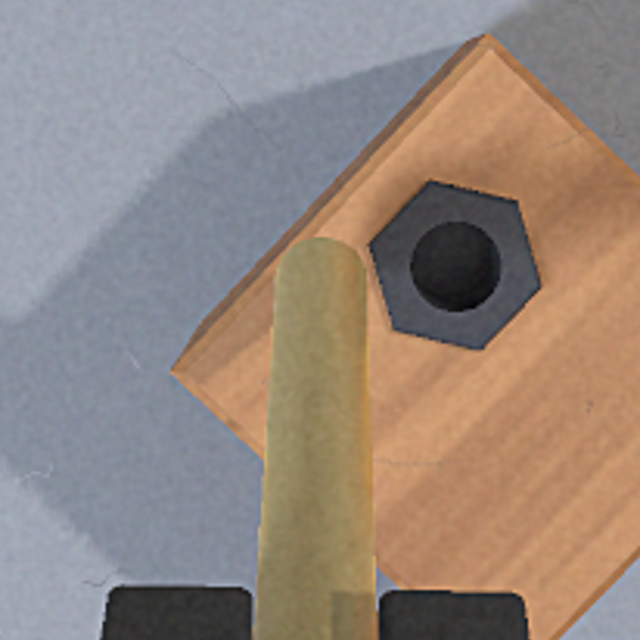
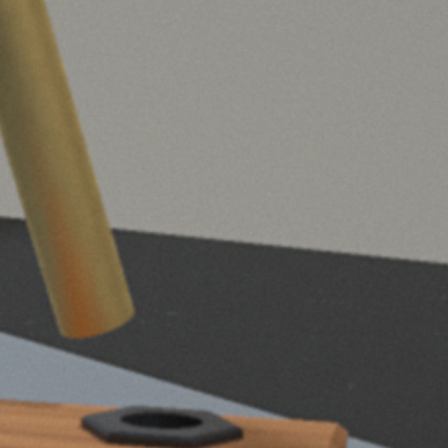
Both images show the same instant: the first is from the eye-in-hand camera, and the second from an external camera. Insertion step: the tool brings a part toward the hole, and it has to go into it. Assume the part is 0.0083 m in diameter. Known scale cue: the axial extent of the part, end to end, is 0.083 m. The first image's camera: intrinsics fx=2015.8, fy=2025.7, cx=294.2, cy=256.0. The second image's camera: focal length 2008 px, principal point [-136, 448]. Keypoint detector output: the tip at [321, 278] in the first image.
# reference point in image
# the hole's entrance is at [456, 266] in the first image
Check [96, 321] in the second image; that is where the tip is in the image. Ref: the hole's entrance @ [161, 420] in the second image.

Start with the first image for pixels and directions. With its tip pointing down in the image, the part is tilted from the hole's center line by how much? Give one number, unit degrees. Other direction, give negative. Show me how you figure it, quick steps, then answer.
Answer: Tip at [321, 278]
50 mm back along its center line: [315, 609]
If it were straight, that would be at [310, 352]
The difference has a component of 266.8 px down in the image
At about 14.83 px/mm, that's 266.8 / 14.83 = 18.0 mm
Its tail end leans asin(18.0 / 50) = 21° that way, so its tip points up in the image
So: -21
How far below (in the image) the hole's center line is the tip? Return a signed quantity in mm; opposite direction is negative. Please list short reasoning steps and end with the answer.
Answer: Tip at [321, 278], hole at [456, 266]
Gap along the axis ≈ 8.5 mm
Pushed straight in, it lands at [322, 269]
Its miss has a component of 3.4 px down in the image
Scale that way ≈ 10.59 px/mm
Offset = 3.4 / 10.59 = 0.3 mm
So: 0.3
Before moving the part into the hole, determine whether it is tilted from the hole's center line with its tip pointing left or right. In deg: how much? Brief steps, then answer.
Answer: Tip at [321, 278]
50 mm back along its center line: [315, 609]
If it were straight, that would be at [310, 352]
The difference has a component of 4.6 px right
At about 14.96 px/mm, that's 4.6 / 14.96 = 0.3 mm
Its tail end leans asin(0.3 / 50) = 0° that way
So: 0 deg
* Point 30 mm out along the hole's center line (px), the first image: [475, 301]
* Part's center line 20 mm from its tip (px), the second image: [45, 148]
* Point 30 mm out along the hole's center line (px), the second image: [174, 126]
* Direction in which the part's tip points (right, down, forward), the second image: [0.31, 0.88, 0.36]
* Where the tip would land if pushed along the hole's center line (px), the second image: [94, 398]
